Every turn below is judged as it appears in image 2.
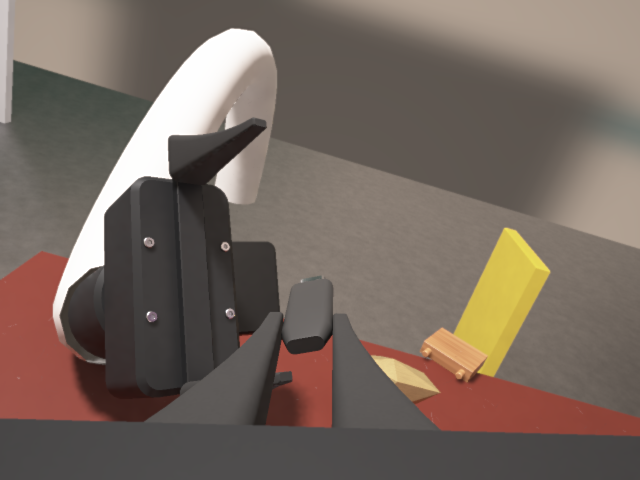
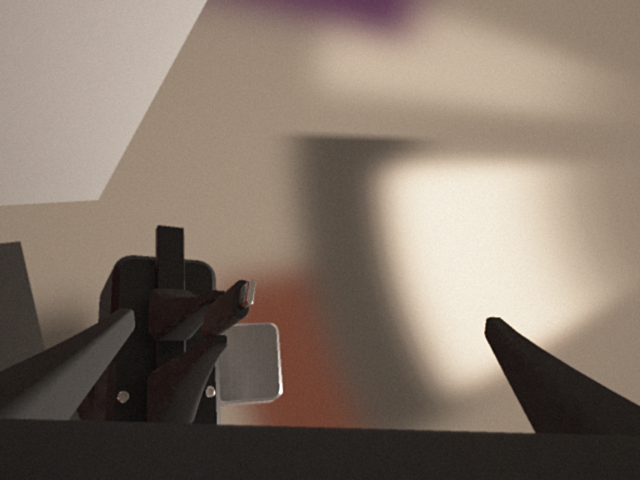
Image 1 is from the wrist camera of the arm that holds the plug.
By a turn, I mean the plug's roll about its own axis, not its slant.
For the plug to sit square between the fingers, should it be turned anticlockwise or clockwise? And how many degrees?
anticlockwise, 12.4°
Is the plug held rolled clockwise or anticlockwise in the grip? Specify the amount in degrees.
clockwise, 12.4°
